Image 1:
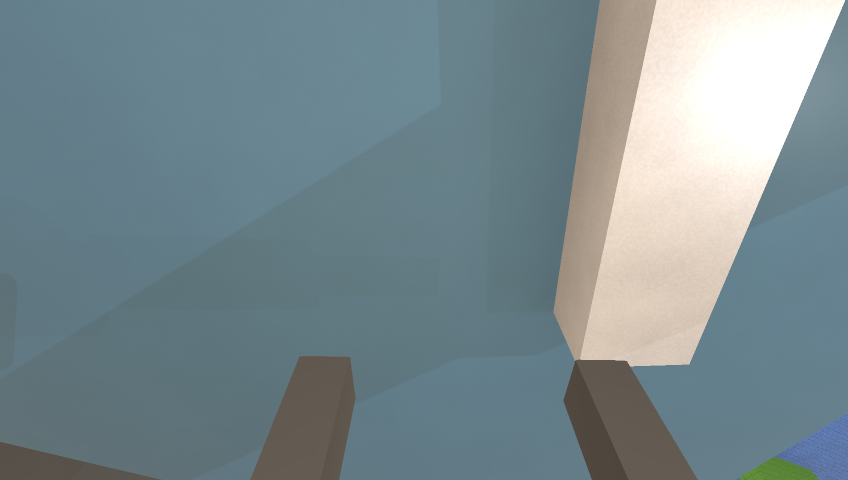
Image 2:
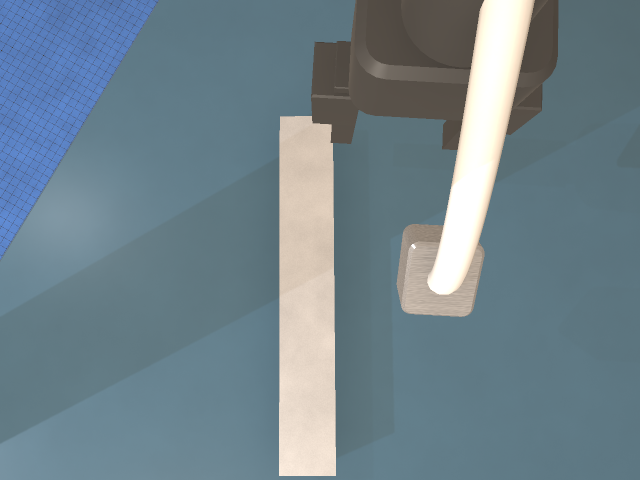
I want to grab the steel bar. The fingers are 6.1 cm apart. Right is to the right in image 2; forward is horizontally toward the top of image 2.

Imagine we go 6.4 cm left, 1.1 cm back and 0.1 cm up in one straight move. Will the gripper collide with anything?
No.
